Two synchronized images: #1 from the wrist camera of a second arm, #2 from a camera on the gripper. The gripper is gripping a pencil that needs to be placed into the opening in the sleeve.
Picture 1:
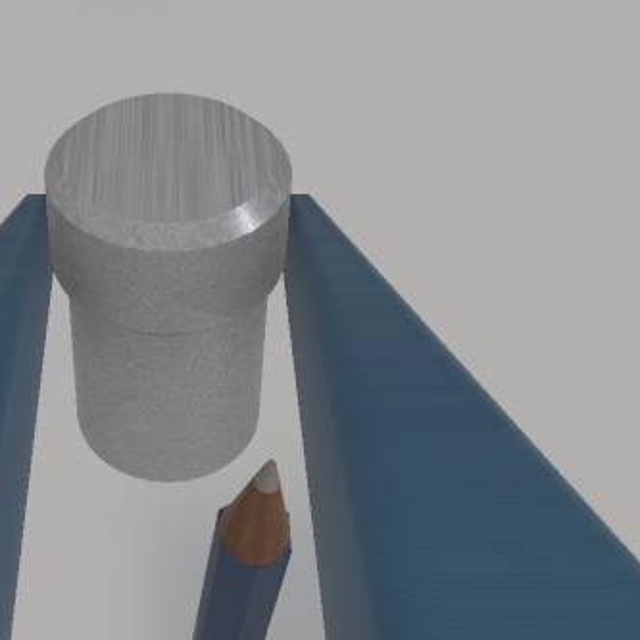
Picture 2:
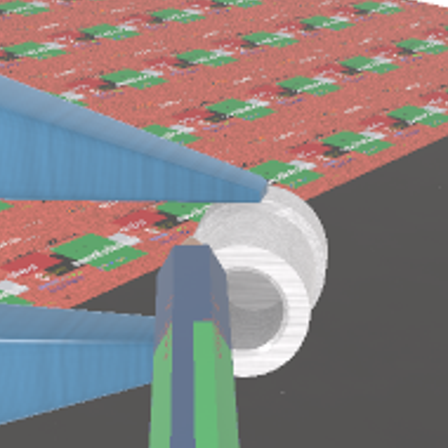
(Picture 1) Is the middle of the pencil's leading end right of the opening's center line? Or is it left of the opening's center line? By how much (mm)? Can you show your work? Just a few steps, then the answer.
Leading end at [271, 463], opening at [168, 405]
Gap along the axis ≈ 0.2 mm
Pushed straight in, it lands at [271, 462]
Its miss has a component of 105.7 px right
Scale that way ≈ 8.73 px/mm
Offset = 105.7 / 8.73 = 12.1 mm
So: Right, 12.1 mm

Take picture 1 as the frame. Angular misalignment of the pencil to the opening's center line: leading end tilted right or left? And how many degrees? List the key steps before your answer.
Leading end at [271, 463]
30 mm back along its center line: [241, 583]
If it were straight, that would be at [258, 611]
The difference has a component of 18.0 px left
At about 7.79 px/mm, that's 18.0 / 7.79 = 2.3 mm
Its back end leans asin(2.3 / 30) = 4° that way, so its leading end points right
So: Right, 4°

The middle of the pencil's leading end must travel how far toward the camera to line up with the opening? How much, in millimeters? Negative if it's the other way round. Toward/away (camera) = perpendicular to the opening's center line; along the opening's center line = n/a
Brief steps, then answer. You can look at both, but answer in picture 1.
Picture 1: leading end at [271, 463], opening at [168, 405]
Picture 2: leading end at [191, 239], opening at [242, 312]
Let g be the gap along the axis, d the offset away from picture 1's camera, and s the offset to the right in picture 1
s ≈ 12.1 mm
In picture 1 it looks 6.3 mm out along the axis: 0.64 g - 0.77 d + 0.05 s = 6.3
In picture 2 it looks -10.8 mm across the axis (right is positive): 0.94 d - 0.33 s = -10.8
Solving: g = 0.2 mm, d = -7.2 mm
So: -7.2

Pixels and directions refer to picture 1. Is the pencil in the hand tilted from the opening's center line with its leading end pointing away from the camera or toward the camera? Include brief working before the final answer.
Leading end at [271, 463]
30 mm back along its center line: [241, 583]
If it were straight, that would be at [258, 611]
The difference has a component of 25.8 px away from the camera
At about 7.18 px/mm, that's 25.8 / 7.18 = 3.6 mm
Its back end leans asin(3.6 / 30) = 7° that way, so its leading end points toward the camera
So: Toward
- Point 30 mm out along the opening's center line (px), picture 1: [168, 554]
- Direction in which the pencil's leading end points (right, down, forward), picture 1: [0.07, -0.72, -0.69]
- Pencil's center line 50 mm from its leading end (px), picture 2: [193, 368]
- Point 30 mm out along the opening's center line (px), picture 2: [223, 377]
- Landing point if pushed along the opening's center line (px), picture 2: [191, 238]
